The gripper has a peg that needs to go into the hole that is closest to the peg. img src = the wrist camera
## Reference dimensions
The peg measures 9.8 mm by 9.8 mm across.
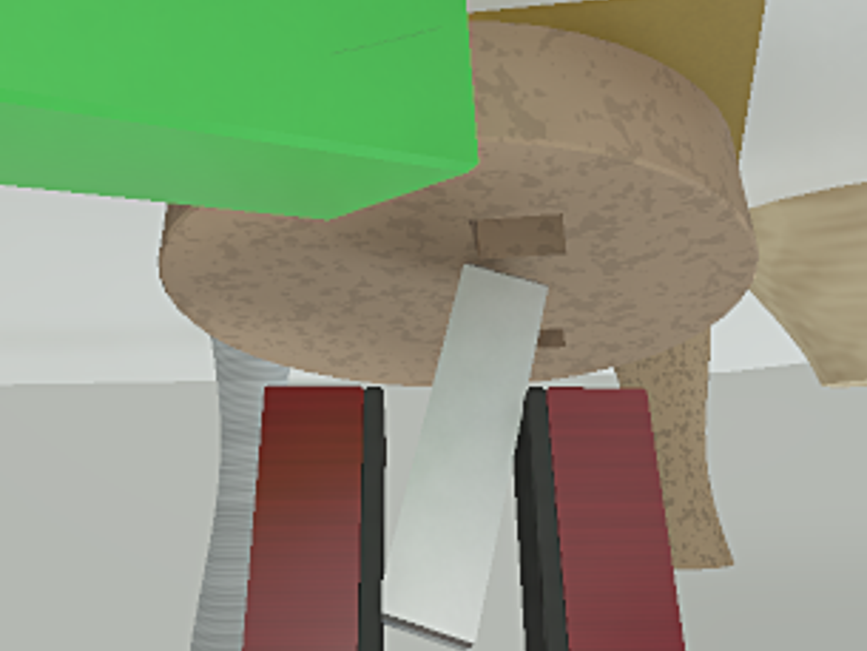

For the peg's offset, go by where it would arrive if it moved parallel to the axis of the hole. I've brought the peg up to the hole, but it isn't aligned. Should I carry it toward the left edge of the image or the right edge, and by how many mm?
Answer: The right edge, 2.2 mm

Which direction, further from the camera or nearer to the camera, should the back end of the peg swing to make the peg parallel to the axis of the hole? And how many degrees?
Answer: 2.5 degrees nearer

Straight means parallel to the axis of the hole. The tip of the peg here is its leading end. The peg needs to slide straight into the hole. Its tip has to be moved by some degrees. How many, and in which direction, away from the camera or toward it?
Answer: 2.5 degrees, away from the camera.

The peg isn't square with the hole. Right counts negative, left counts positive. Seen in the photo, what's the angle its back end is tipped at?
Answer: 16.2°

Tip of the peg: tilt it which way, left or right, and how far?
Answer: 16.2° to the left

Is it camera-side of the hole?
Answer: No.

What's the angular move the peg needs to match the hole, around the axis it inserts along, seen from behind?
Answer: 9.7 degrees counterclockwise

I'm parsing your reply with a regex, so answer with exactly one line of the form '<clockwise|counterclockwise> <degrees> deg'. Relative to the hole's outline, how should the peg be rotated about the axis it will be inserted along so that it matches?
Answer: counterclockwise 9.7 deg

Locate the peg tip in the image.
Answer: (503, 285)

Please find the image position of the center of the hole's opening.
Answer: (519, 237)

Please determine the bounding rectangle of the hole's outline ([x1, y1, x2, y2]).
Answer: [468, 213, 566, 259]

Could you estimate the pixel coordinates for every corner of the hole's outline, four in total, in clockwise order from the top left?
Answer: (468, 220), (562, 213), (566, 253), (479, 259)

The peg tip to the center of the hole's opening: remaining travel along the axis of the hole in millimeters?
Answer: 2.6 mm

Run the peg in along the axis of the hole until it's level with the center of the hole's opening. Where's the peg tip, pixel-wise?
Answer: (502, 264)

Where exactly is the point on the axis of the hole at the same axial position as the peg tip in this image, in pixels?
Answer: (520, 258)

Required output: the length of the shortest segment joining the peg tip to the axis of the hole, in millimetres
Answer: 7.5
